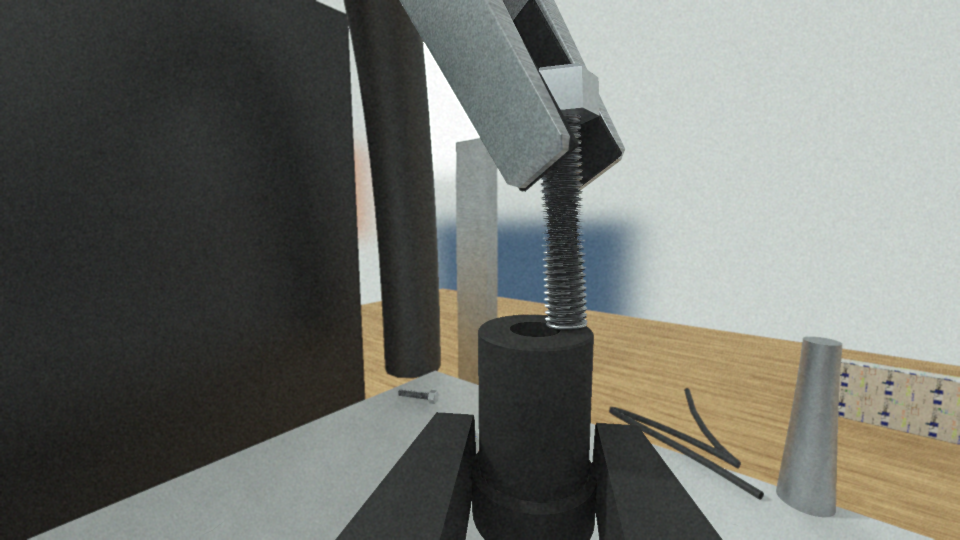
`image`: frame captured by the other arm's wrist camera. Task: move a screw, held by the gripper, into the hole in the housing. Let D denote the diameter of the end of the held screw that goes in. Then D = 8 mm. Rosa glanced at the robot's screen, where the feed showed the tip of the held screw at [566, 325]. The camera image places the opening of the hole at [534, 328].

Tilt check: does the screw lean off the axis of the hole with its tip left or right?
Right
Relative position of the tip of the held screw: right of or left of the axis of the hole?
Right
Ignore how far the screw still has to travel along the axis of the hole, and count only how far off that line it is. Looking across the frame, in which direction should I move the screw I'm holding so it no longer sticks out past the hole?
To the left.
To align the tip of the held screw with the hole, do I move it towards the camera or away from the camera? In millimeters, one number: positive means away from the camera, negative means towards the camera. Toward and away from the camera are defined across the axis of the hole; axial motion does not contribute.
-2
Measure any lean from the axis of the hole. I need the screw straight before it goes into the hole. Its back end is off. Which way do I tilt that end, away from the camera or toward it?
Toward the camera.
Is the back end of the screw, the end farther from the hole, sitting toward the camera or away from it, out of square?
Away from it
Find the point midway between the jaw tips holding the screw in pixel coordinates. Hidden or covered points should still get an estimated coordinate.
[572, 173]
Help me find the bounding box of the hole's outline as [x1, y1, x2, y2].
[509, 321, 560, 336]
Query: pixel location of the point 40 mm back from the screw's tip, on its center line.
[558, 109]
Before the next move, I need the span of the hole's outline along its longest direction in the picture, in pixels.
51 px
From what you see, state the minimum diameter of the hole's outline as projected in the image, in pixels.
15 px
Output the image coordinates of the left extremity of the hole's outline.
[509, 327]
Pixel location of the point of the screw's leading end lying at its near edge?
[567, 330]
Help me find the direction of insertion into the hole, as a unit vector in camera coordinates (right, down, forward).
[0.01, 0.99, 0.15]
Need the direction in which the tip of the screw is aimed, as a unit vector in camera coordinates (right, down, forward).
[0.06, 0.99, 0.09]
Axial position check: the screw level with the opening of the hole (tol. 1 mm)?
Yes
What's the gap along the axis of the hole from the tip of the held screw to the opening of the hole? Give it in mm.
0 mm
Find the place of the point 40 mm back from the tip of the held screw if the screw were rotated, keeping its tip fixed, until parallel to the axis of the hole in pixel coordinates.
[572, 105]
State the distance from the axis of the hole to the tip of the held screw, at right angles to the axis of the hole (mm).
6 mm
